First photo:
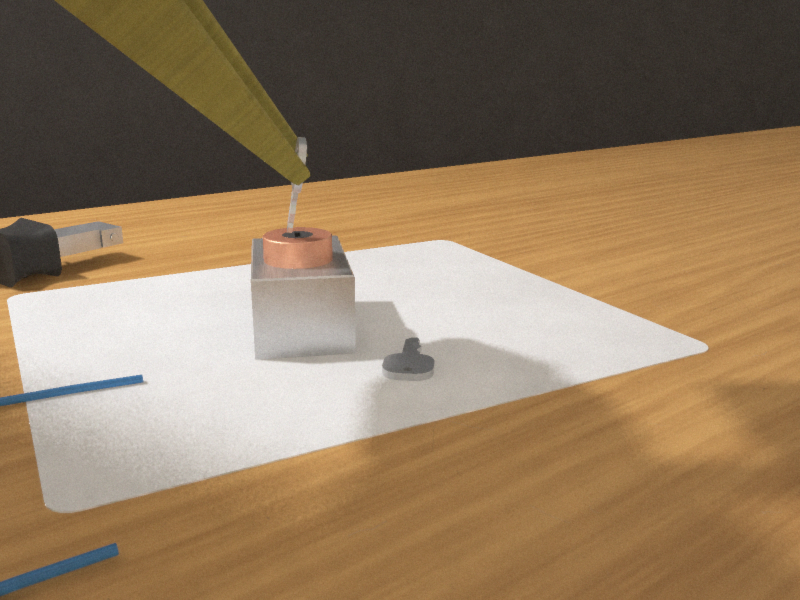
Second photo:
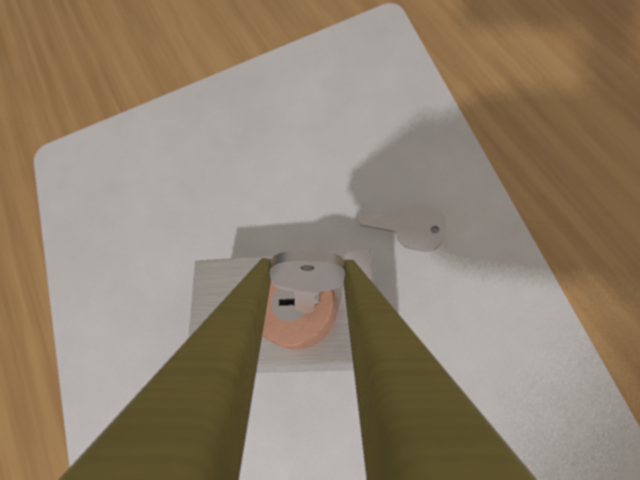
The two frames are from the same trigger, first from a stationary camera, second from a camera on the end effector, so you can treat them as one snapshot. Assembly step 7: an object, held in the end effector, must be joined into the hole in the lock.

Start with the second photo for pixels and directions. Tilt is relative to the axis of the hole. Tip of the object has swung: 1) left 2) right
1
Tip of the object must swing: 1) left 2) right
2
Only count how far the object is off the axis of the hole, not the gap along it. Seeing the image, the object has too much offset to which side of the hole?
The right
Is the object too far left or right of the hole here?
right
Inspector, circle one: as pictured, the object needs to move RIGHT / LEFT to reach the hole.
Left
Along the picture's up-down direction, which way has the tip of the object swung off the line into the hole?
Downward
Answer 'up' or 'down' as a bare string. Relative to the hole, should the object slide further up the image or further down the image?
up
